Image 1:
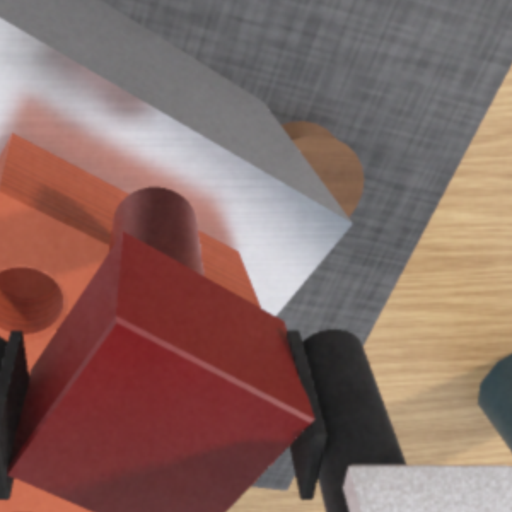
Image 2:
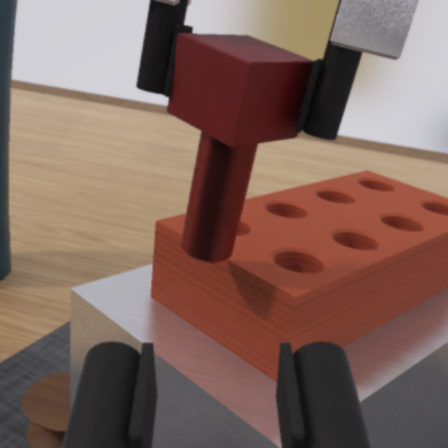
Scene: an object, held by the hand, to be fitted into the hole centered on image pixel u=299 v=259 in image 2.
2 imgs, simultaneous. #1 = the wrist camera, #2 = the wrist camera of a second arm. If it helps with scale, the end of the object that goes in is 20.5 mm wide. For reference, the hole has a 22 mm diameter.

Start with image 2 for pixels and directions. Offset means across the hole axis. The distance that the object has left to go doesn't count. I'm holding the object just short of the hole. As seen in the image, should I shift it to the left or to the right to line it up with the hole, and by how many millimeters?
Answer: To the right, 38.1 mm

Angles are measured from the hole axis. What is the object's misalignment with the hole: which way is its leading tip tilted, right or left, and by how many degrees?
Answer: Left, 5 degrees

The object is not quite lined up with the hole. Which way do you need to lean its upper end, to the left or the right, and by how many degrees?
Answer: To the left, 5°

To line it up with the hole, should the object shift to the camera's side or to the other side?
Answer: the other side

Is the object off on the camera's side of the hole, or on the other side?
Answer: the camera's side

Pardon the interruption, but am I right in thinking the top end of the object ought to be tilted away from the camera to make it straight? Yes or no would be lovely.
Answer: Yes
